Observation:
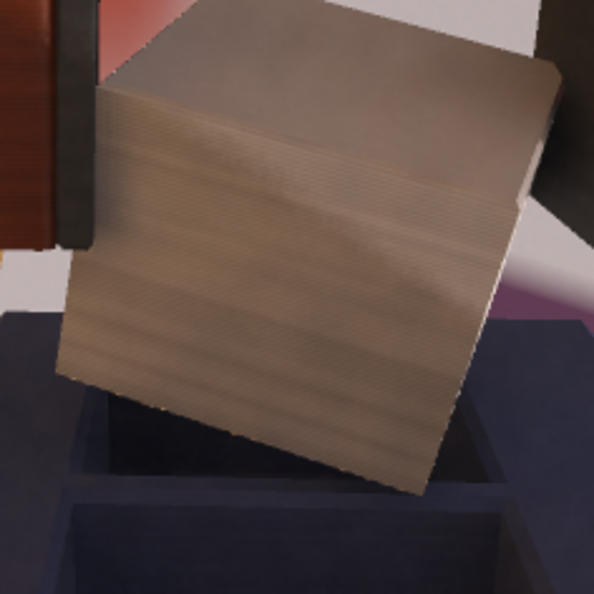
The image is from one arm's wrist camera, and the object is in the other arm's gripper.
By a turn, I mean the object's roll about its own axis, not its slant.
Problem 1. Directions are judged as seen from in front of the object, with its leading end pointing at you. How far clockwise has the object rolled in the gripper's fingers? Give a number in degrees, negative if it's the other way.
-21

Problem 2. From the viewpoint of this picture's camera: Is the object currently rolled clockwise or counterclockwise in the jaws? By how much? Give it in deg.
Clockwise, 21 degrees

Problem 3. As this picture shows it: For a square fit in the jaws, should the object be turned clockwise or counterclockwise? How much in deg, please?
Counterclockwise, 21 degrees

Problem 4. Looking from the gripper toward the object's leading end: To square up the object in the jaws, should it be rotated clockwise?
No
